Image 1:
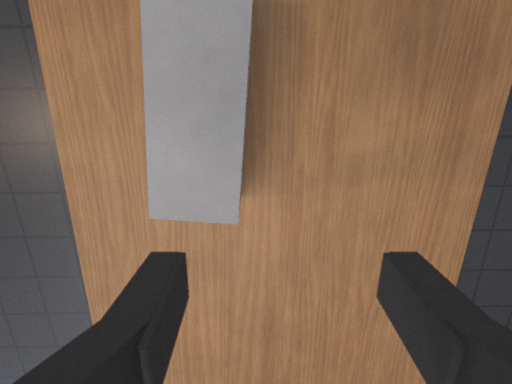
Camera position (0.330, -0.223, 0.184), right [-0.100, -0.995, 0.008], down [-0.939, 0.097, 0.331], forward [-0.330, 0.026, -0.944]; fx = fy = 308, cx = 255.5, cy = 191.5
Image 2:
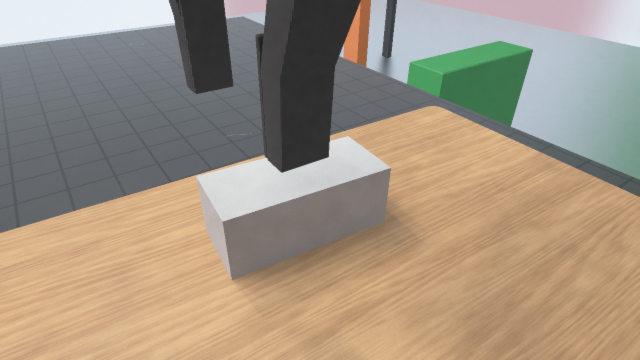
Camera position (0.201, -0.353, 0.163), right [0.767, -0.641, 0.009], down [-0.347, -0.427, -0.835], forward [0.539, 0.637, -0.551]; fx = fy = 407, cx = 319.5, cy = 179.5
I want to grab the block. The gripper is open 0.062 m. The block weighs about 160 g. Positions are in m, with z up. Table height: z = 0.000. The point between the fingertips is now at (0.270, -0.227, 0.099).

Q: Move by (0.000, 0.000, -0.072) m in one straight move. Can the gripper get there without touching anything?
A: No

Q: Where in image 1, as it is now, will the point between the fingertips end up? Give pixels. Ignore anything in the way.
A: (271, 197)
